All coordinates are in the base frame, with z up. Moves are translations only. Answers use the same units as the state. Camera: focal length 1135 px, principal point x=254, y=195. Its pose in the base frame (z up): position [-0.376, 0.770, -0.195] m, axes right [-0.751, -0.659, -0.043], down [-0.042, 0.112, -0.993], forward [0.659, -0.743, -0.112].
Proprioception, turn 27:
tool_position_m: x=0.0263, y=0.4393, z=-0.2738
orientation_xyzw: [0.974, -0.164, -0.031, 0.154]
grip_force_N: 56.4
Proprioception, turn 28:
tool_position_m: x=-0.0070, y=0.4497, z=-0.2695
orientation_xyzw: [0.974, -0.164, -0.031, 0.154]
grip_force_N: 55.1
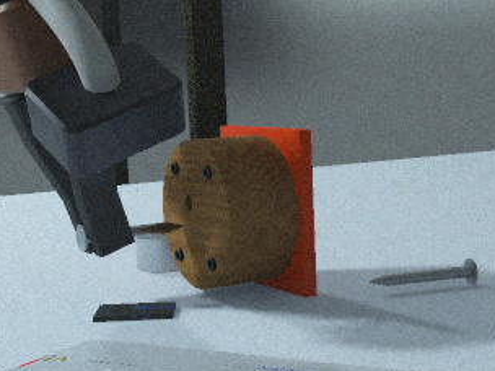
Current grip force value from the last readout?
55.1 N

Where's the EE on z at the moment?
-0.2695

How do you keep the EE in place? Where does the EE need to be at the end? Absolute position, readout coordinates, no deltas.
x=-0.0070, y=0.4497, z=-0.2695
